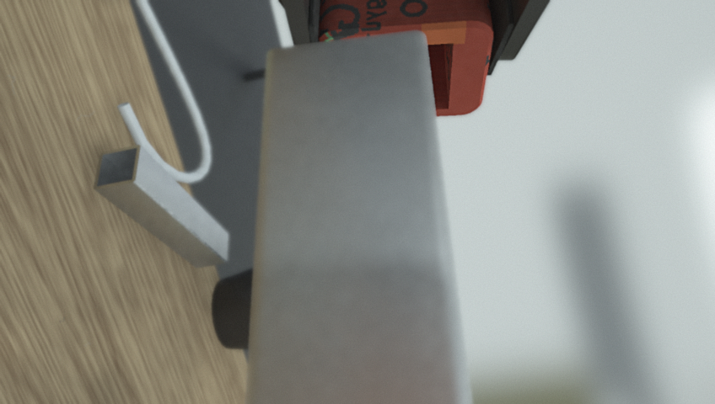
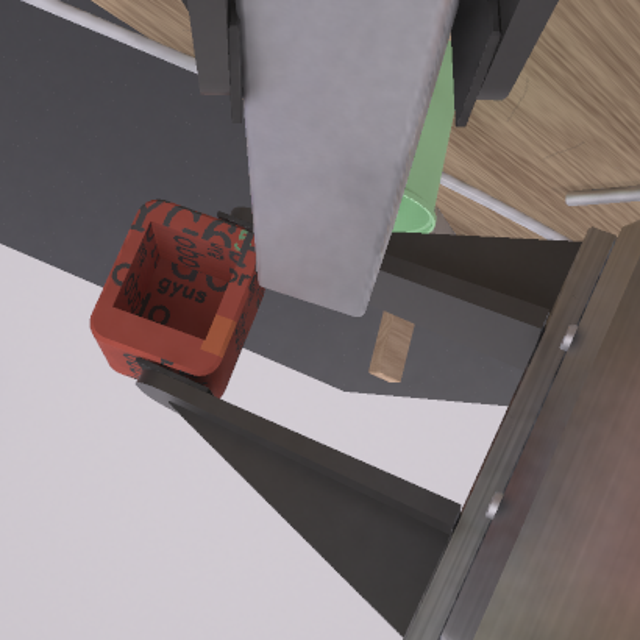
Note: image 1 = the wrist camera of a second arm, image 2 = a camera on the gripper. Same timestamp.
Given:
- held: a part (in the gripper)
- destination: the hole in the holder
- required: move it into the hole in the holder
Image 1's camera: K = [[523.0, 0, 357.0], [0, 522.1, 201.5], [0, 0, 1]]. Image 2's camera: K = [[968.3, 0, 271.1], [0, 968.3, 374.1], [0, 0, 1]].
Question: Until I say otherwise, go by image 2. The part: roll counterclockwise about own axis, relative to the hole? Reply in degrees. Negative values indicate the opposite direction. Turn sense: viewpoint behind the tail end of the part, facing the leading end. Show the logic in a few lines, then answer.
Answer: Across its leading end, its midline runs from [273, 234] to [379, 268]
Matched to the hole, that would run from [274, 233] to [379, 269]
So it's rolled about 2° counterclockwise
So: +2
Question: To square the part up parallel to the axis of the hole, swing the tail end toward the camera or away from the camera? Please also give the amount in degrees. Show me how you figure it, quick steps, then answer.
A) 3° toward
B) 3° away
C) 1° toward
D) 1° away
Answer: Leading end at [326, 251]
50 mm back along its center line: [343, 115]
If it were straight, that would be at [350, 99]
The difference has a component of 15.8 px toward the camera
At about 6.88 px/mm, that's 15.8 / 6.88 = 2.3 mm
Its tail end leans asin(2.3 / 50) = 3° that way, so its leading end points away from the camera
So: B
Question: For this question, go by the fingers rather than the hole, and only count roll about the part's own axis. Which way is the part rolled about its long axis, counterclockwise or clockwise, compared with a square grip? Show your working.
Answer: Across its leading end, its midline runs from [273, 234] to [379, 268]
Square in the fingers, that would run from [270, 251] to [382, 251]
So it's rolled about 18° clockwise
So: Clockwise
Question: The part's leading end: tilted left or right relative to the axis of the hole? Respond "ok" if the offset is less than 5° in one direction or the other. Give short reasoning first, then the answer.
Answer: Leading end at [326, 251]
50 mm back along its center line: [343, 115]
If it were straight, that would be at [350, 99]
The difference has a component of 8.9 px left
At about 7.72 px/mm, that's 8.9 / 7.72 = 1.2 mm
Its tail end leans asin(1.2 / 50) = 1° that way, so its leading end points right
So: ok
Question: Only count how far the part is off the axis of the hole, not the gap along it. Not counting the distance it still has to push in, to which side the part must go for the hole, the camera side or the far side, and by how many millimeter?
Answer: To the far side, 5.8 mm.
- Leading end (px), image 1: [355, 91]
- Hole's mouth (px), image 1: [401, 81]
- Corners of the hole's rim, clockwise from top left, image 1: [346, 49], [453, 43], [448, 109], [358, 113]
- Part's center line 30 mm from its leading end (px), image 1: [363, 302]
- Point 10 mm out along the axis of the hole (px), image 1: [402, 120]
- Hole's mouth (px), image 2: [177, 279]
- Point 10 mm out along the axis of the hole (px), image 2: [173, 260]
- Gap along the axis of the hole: 25.4 mm
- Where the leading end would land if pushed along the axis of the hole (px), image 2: [318, 300]
